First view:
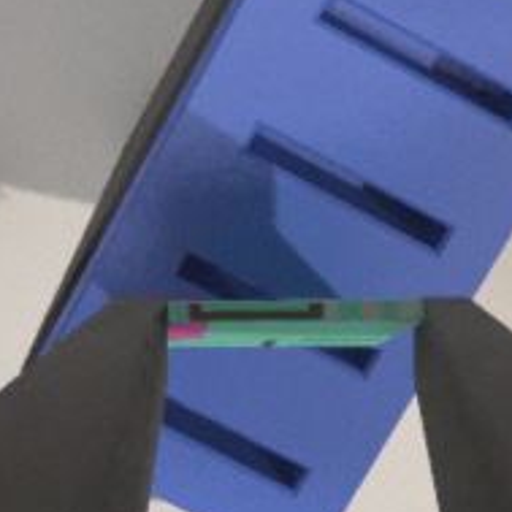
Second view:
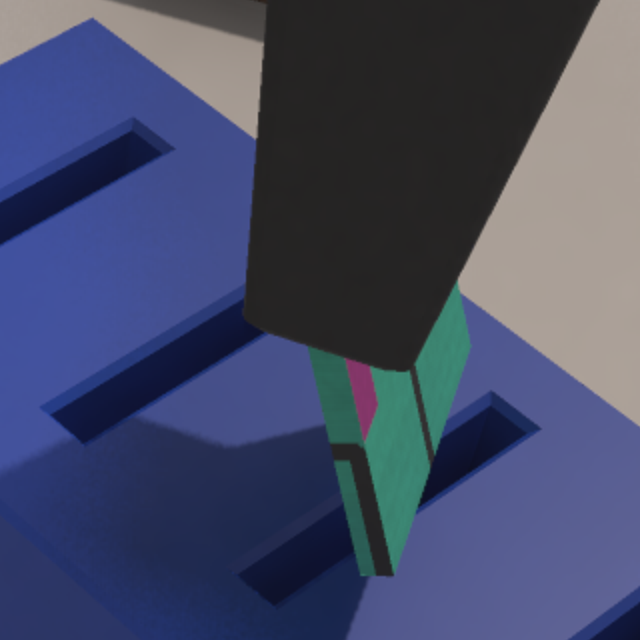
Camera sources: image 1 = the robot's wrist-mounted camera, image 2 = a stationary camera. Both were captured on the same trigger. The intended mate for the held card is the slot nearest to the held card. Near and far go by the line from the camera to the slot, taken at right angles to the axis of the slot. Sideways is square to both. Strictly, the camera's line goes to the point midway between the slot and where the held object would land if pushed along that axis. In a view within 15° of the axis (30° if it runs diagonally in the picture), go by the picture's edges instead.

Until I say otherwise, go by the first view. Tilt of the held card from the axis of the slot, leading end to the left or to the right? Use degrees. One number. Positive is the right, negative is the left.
-5
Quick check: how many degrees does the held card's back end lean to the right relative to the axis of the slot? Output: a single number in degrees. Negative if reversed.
5
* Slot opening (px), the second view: (388, 495)
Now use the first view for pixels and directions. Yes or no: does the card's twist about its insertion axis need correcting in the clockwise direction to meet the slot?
Yes
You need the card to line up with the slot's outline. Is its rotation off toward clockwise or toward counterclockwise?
It's off toward counterclockwise.
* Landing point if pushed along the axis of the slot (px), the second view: (402, 508)
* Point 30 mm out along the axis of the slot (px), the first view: (277, 410)
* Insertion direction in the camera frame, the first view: [0.00, -0.23, 0.97]
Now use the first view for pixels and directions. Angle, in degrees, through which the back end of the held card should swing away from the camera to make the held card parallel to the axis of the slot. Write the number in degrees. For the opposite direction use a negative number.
23
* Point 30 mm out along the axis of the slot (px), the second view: (496, 154)
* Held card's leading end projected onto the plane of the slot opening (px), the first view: (270, 323)
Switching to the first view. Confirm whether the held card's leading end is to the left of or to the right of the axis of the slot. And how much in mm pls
Left, 0.7 mm
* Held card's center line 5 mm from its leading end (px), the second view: (404, 395)
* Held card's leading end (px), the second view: (418, 458)
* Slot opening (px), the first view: (276, 314)
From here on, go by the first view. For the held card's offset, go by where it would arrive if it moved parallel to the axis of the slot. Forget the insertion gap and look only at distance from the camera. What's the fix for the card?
Move it toward the camera.
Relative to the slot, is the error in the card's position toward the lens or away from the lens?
Away from the lens
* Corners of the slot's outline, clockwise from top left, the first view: (188, 253), (376, 352), (363, 374), (175, 276)
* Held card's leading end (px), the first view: (270, 337)
